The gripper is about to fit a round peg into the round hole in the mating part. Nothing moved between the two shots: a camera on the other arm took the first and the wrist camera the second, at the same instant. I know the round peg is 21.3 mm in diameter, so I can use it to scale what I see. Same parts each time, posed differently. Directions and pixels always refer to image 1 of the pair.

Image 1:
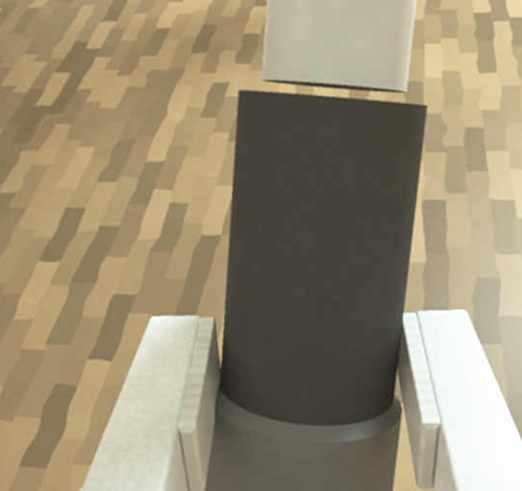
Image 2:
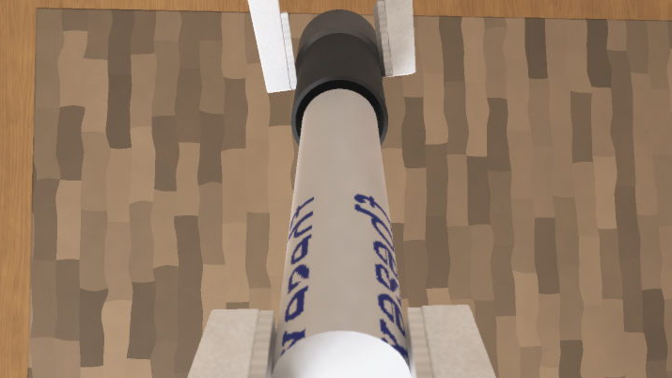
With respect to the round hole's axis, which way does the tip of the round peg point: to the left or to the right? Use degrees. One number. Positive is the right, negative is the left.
0
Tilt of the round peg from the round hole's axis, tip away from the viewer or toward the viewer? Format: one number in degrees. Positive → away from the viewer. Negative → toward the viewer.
0
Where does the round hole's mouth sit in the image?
(332, 98)
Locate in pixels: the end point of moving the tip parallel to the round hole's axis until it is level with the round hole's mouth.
(332, 98)
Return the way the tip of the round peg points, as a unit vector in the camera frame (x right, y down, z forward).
[-0.08, 0.98, 0.19]

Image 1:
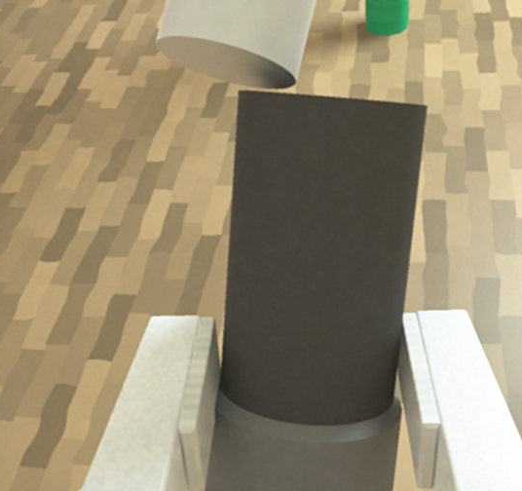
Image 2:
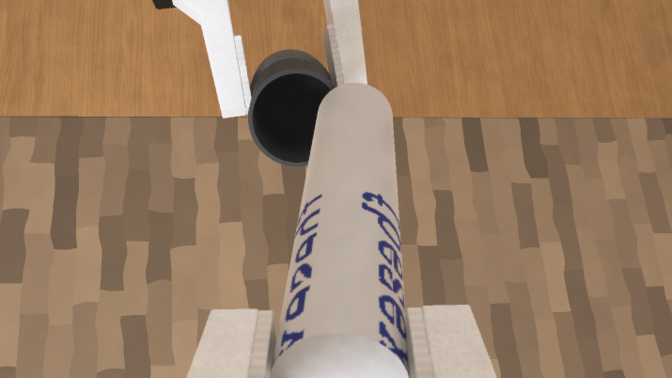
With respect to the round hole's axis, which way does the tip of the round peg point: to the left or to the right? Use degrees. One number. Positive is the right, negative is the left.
-9
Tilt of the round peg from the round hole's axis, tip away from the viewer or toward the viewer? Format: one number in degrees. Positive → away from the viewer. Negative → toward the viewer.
-13
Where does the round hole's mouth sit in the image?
(332, 98)
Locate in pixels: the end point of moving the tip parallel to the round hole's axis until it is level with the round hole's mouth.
(225, 89)
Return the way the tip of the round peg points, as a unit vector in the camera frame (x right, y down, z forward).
[-0.23, 0.97, -0.03]

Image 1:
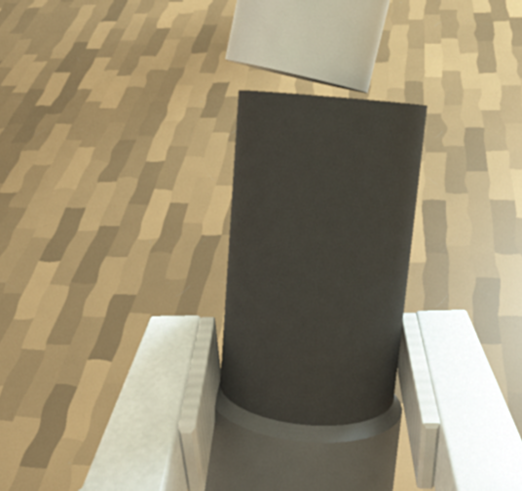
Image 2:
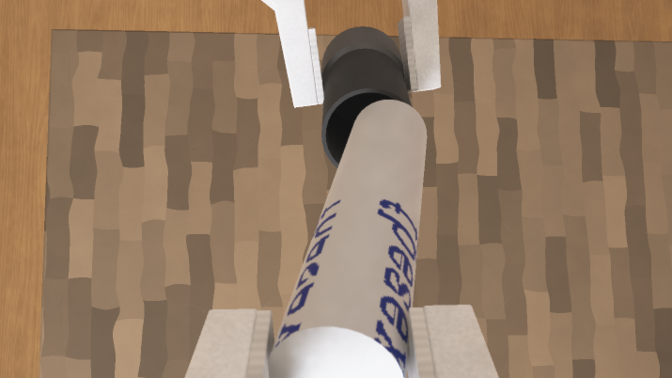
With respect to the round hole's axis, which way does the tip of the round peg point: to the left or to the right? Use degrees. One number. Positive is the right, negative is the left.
-8
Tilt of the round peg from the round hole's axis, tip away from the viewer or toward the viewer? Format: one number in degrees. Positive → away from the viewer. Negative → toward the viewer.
1
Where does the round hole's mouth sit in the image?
(332, 98)
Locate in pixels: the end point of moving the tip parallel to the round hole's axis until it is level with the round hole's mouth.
(295, 94)
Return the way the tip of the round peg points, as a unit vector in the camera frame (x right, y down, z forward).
[-0.22, 0.95, 0.20]

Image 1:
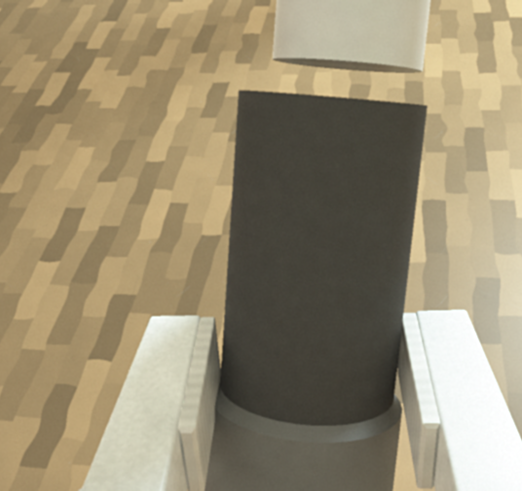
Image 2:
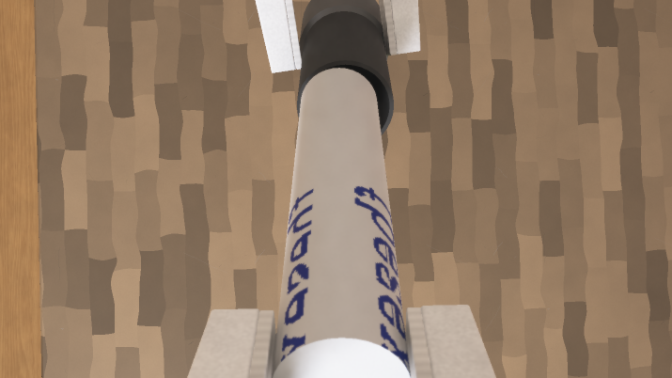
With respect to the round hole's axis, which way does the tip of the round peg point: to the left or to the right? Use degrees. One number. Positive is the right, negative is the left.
0
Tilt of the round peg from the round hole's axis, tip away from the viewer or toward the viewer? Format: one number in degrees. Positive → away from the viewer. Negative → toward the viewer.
0
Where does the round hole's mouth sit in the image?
(332, 98)
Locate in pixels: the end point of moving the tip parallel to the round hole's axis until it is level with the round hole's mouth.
(344, 98)
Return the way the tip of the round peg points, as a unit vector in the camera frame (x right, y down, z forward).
[-0.08, 0.98, 0.19]

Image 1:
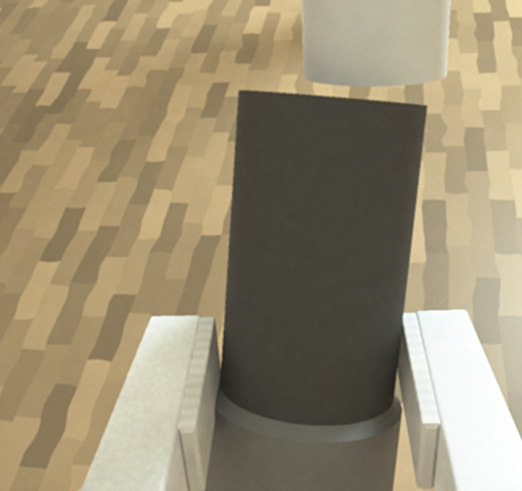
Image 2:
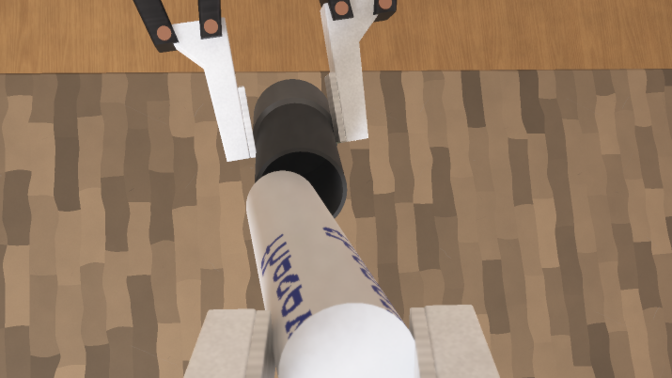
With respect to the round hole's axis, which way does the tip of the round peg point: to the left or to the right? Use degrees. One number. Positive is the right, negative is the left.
5
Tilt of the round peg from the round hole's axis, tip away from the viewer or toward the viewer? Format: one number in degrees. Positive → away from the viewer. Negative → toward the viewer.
11
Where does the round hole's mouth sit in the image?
(332, 98)
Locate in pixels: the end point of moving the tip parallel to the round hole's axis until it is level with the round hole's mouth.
(371, 101)
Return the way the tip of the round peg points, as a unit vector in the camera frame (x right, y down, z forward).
[0.02, 0.93, 0.37]
